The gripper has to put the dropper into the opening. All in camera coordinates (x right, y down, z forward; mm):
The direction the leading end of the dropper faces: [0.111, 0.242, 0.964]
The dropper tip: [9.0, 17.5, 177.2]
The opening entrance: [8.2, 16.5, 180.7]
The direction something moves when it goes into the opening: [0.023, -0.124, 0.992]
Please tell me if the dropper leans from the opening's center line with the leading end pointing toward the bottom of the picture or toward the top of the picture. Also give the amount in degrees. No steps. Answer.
21.1° down
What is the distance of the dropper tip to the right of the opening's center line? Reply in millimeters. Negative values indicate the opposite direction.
+0.8
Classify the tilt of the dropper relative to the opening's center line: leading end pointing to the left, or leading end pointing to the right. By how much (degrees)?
5.1° right
